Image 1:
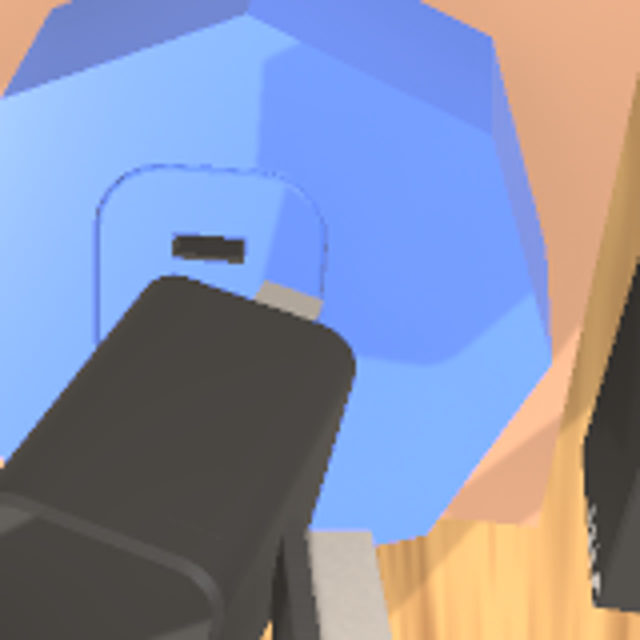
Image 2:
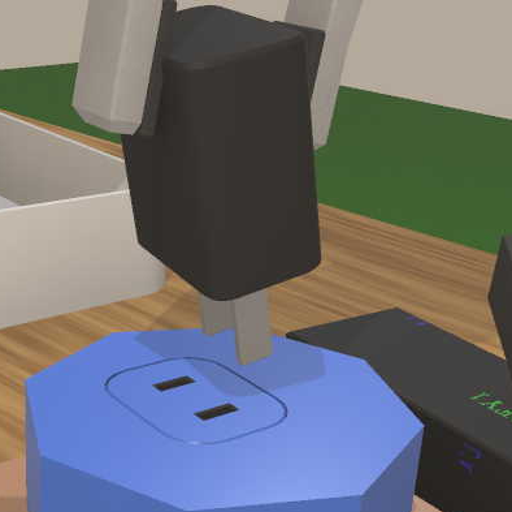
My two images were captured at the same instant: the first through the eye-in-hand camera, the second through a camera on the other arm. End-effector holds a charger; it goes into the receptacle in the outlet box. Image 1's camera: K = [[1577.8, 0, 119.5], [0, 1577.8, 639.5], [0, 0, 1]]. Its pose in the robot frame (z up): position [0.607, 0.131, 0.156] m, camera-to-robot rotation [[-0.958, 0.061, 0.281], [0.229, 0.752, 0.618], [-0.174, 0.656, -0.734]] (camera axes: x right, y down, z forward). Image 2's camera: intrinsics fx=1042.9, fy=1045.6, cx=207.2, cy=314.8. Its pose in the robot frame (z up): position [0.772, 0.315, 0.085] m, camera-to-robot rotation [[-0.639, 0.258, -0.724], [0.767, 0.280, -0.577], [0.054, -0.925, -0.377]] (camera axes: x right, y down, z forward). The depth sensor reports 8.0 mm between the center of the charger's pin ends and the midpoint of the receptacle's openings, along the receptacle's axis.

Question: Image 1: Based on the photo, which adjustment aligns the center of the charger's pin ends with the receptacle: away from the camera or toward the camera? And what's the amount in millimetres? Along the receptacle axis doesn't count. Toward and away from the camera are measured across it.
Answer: away, 1.4 mm
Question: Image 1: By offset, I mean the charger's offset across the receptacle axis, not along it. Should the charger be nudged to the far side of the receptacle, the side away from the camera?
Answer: Yes
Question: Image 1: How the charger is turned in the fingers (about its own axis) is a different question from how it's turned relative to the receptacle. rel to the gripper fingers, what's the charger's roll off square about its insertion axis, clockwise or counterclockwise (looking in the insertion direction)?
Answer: clockwise
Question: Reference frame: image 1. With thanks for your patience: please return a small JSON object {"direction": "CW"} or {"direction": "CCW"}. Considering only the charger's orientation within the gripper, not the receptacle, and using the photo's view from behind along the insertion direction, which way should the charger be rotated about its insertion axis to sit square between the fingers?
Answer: {"direction": "CCW"}
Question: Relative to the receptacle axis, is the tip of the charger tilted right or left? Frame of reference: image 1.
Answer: right
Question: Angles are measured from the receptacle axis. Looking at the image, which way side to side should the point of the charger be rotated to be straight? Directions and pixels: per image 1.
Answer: Left
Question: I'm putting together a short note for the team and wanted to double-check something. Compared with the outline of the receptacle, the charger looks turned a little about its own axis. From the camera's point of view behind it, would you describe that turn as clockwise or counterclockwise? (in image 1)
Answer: Clockwise
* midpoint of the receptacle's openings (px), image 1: (206, 301)
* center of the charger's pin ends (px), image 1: (280, 346)
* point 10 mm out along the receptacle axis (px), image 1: (193, 348)
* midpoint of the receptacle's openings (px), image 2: (194, 397)
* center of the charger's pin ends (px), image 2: (237, 345)
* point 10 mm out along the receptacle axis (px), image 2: (197, 344)
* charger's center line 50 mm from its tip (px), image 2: (203, 67)
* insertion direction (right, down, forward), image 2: [-0.05, 0.92, 0.38]
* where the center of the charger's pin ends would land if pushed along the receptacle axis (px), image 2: (234, 385)
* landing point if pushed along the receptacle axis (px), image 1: (287, 308)
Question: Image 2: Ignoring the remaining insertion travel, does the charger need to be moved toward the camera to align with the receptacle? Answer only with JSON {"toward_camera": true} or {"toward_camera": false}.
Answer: {"toward_camera": true}
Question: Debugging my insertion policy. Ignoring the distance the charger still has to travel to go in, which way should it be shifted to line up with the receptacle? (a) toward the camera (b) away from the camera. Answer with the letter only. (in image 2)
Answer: a
